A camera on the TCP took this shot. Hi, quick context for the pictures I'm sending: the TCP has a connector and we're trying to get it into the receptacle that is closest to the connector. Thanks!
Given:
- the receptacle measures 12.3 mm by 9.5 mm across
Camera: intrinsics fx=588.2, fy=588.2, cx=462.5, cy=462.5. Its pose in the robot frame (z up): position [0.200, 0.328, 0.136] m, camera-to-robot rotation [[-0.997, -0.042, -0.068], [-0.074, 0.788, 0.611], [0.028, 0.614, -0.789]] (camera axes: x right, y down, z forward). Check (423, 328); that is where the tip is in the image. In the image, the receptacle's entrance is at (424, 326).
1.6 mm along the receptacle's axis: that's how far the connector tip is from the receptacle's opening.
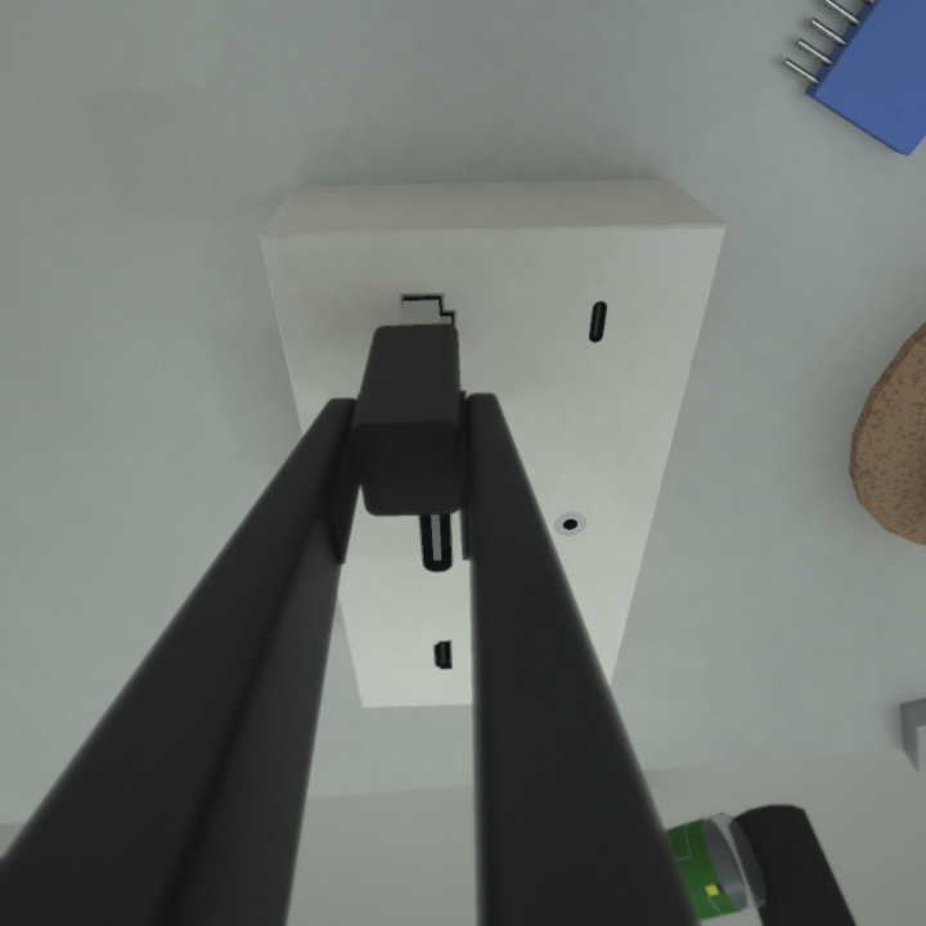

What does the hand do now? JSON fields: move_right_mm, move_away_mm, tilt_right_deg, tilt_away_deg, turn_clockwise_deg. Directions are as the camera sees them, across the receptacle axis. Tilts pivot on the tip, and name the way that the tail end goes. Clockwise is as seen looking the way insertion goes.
{"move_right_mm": 0.1, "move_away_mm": 0.2, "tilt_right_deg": 1, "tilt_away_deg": -1, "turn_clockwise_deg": 1}
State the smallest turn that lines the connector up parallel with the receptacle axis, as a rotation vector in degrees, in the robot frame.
[1, -1, 0]
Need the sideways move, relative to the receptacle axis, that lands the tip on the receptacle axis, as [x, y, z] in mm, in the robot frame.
[-0.1, 0.2, 0.0]
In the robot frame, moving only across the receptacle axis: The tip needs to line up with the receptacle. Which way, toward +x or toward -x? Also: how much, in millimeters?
0 mm
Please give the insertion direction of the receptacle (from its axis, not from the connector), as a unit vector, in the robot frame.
[0.00, 0.00, -1.00]
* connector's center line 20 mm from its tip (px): (417, 382)
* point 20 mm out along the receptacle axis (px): (421, 378)
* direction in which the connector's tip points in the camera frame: [-0.01, -0.62, 0.78]
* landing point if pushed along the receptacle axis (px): (423, 325)
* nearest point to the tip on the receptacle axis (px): (423, 330)
